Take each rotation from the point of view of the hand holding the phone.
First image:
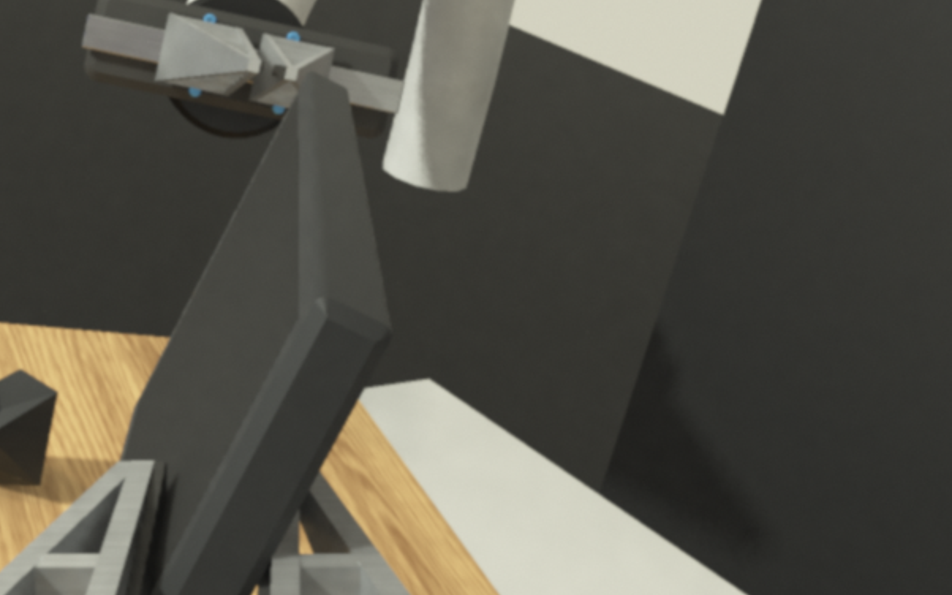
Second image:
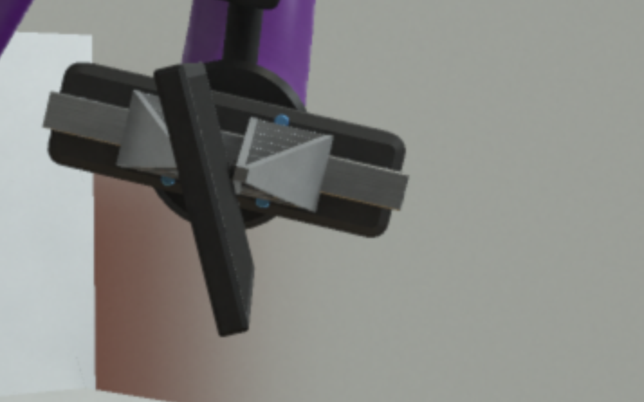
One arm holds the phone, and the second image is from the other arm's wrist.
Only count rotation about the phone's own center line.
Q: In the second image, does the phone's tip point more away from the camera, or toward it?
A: Toward

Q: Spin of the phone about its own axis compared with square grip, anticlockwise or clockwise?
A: Clockwise
